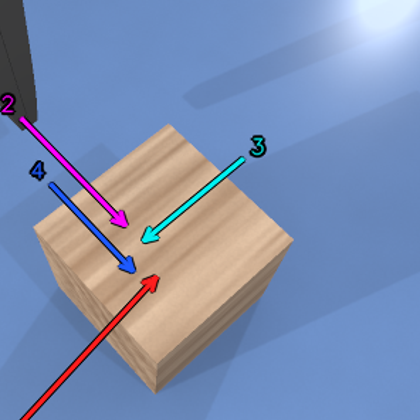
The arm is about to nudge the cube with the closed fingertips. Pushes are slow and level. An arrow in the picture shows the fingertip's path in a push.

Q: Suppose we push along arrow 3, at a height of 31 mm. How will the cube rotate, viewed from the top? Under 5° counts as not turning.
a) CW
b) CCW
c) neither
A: b
